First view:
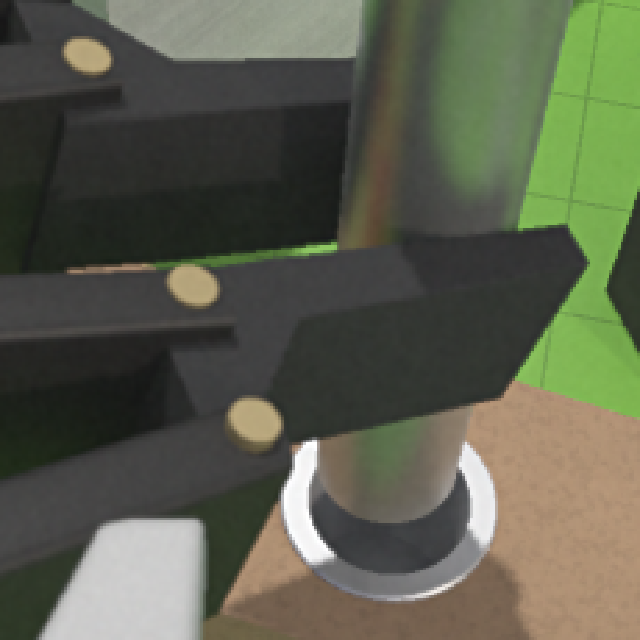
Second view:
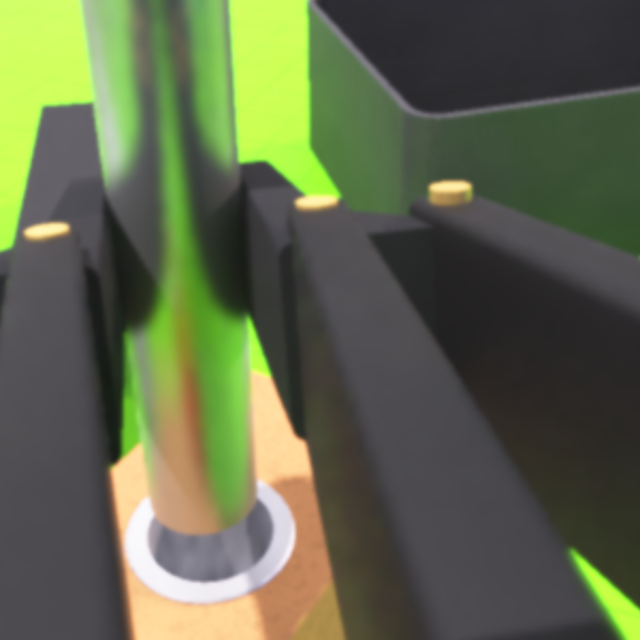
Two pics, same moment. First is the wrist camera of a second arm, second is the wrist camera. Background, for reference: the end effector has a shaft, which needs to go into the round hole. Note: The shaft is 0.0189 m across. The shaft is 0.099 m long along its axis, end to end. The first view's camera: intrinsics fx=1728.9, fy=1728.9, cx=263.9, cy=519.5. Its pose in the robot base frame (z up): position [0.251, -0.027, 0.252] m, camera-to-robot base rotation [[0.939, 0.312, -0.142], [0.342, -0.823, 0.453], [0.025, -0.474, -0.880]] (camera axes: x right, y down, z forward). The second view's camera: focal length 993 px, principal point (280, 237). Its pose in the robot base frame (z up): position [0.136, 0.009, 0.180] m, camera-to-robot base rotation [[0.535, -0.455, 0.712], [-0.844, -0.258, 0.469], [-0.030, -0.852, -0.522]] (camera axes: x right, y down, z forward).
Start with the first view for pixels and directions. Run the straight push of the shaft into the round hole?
Yes. It's lined up and straight, so guide it straight in.
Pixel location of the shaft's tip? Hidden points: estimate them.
(385, 467)
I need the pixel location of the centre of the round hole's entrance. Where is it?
(389, 501)
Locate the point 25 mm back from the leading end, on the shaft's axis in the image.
(403, 364)
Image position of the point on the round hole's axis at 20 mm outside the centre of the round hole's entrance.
(403, 425)
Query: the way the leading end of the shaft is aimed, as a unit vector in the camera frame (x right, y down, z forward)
[-0.02, 0.47, 0.88]
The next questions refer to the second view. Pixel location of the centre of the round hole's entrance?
(210, 530)
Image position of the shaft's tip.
(204, 499)
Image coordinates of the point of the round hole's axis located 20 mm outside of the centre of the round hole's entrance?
(202, 448)
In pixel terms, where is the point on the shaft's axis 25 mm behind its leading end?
(193, 388)
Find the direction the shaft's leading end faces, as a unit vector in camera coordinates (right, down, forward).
[0.03, 0.85, 0.52]
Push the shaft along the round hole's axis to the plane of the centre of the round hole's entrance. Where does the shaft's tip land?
(207, 536)
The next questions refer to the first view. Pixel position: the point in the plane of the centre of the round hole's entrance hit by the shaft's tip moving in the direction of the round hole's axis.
(379, 500)
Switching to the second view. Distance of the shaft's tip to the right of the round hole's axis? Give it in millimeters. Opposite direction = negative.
-0.5
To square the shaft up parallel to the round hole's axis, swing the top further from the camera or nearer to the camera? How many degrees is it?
0°
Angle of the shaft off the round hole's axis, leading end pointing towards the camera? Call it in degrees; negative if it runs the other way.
0
